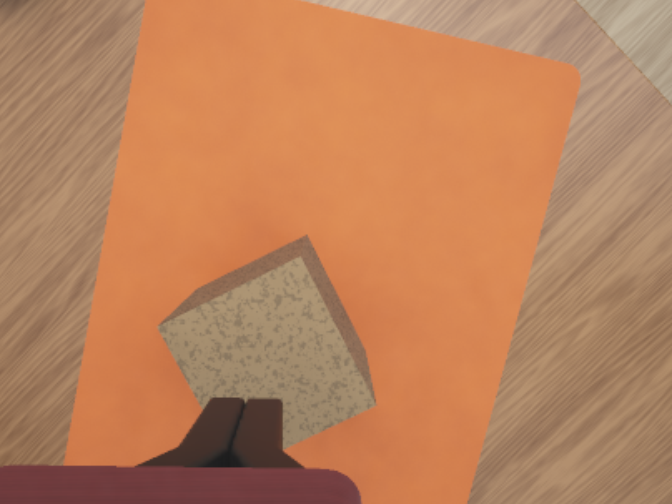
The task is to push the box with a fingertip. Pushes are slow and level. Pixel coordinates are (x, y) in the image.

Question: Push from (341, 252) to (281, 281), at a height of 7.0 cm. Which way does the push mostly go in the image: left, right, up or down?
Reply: left

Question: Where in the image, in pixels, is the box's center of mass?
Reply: (275, 340)

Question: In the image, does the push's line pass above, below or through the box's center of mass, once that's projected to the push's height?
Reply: Above it

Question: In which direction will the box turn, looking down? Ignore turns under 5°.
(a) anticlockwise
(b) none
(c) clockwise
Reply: a
